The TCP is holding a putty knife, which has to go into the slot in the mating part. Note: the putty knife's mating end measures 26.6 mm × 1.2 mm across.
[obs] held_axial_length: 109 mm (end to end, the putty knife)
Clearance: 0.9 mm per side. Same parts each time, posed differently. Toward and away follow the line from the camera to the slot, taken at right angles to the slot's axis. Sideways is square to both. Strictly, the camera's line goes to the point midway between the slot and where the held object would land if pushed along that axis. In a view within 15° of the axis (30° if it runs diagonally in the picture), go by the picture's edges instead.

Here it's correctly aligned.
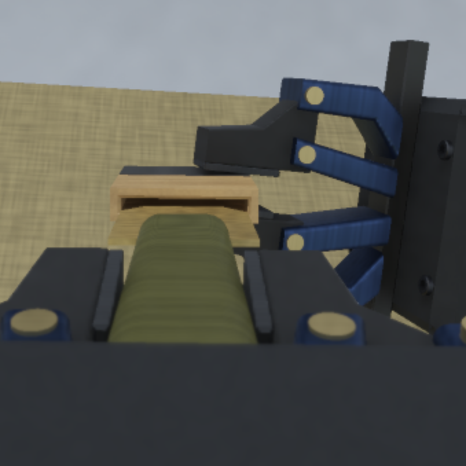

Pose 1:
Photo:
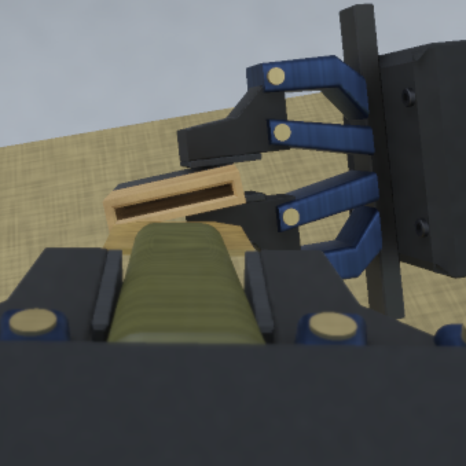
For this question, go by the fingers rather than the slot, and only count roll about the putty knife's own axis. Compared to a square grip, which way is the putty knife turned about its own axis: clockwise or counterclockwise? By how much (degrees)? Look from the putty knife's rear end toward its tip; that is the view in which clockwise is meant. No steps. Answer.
0°
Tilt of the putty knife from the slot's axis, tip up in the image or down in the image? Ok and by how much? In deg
0°
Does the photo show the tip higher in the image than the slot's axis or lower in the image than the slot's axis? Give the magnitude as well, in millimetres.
Lower, 2.9 mm
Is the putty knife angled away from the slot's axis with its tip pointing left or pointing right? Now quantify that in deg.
Left, 2°
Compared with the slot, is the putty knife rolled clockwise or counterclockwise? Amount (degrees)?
Clockwise, 13°
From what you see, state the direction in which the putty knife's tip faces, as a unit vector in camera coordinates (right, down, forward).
[-0.01, -0.04, 1.00]
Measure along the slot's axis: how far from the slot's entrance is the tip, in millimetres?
Unclear from nearly end-on: about 6 to 27 mm. A look from the side would help.

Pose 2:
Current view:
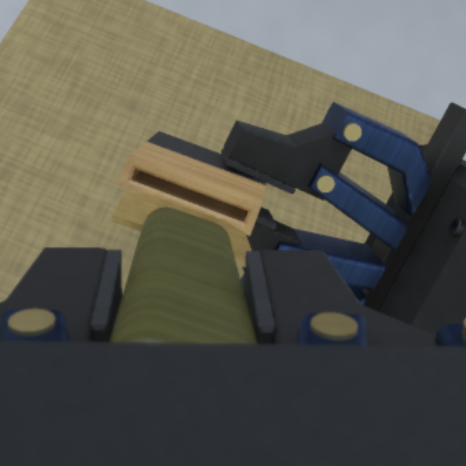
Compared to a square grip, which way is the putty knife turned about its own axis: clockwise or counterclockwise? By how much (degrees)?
Clockwise, 18°
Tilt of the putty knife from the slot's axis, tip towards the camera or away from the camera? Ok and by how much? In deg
Away, 8°
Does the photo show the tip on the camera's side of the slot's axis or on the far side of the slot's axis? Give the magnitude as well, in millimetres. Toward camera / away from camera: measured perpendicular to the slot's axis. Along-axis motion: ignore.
Camera's side, 0.3 mm
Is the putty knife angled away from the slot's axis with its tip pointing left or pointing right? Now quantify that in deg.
Left, 5°
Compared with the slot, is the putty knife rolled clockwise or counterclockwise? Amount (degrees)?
0°
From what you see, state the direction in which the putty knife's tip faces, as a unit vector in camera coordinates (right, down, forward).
[0.01, -0.08, 1.00]
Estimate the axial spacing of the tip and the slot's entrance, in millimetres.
11.7 mm

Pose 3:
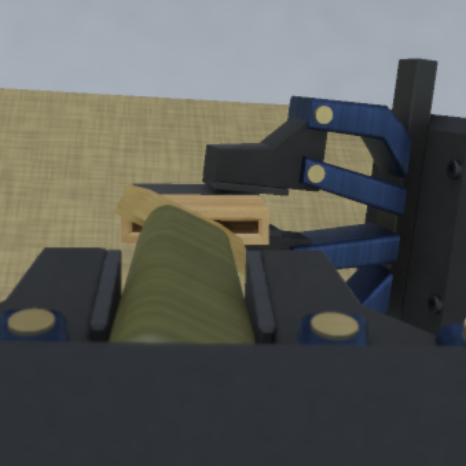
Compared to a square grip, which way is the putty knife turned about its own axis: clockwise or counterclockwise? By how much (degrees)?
Clockwise, 25°
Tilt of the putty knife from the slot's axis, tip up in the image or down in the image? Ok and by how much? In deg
0°
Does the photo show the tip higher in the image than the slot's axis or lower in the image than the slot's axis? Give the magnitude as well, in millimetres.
Higher, 4.9 mm
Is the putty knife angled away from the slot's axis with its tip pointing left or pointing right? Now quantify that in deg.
0°
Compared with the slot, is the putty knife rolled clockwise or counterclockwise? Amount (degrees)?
Clockwise, 25°
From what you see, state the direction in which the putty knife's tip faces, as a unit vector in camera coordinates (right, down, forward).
[0.01, -0.08, 1.00]
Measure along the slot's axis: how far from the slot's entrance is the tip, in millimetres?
Unclear from nearly end-on: about 0 to 16 mm. A look from the side would help.

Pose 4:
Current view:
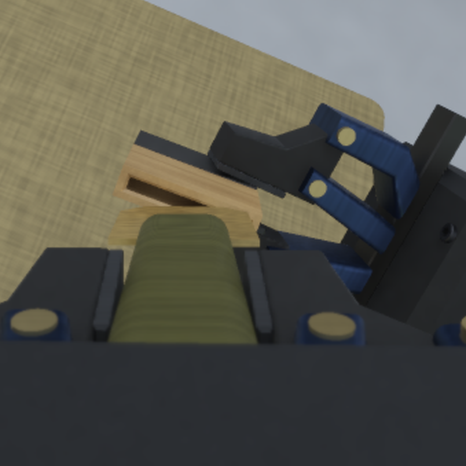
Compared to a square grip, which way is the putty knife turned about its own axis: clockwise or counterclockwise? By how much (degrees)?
0°
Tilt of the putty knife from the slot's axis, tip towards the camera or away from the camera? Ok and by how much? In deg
Away, 7°
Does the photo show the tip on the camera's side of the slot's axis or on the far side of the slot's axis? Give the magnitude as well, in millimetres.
Camera's side, 0.4 mm
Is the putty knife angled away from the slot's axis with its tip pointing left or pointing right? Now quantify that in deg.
Left, 1°
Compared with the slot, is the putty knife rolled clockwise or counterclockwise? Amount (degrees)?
Counterclockwise, 20°
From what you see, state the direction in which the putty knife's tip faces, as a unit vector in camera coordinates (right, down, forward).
[0.01, -0.08, 1.00]
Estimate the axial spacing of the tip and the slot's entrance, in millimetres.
3.1 mm

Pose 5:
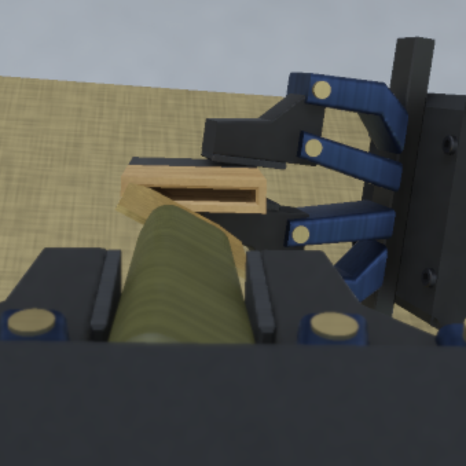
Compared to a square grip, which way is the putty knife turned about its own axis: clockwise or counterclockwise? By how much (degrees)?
Clockwise, 28°
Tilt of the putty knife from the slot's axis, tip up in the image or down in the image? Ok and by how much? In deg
0°
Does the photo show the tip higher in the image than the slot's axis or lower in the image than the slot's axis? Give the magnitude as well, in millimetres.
Lower, 1.9 mm
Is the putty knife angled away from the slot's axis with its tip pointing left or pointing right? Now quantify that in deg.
0°
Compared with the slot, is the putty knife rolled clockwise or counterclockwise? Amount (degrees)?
Clockwise, 27°
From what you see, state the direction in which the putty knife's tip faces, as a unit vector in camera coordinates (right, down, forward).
[0.01, -0.08, 1.00]
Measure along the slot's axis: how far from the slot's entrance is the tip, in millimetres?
Unclear from nearly end-on: about 0 to 19 mm. A look from the side would help.

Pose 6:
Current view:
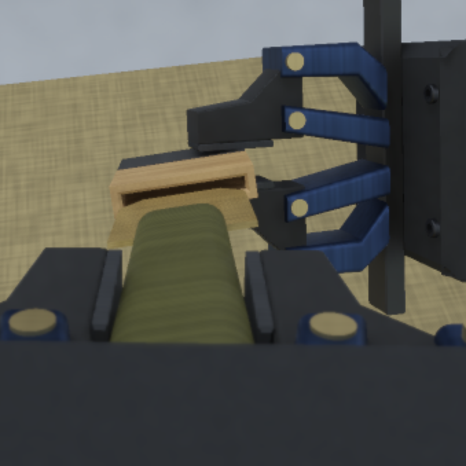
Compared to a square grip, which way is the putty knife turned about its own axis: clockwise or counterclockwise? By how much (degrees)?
Counterclockwise, 9°
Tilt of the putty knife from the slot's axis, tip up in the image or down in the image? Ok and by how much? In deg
0°
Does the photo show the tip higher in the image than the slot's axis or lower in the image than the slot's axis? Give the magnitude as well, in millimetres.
Higher, 0.6 mm
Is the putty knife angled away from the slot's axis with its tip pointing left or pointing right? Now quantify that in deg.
0°
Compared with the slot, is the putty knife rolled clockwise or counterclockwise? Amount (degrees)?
0°
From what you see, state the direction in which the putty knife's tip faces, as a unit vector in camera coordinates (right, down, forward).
[0.00, -0.12, 0.99]
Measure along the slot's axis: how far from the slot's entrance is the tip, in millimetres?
Unclear from nearly end-on: about 0 to 19 mm. A look from the side would help.
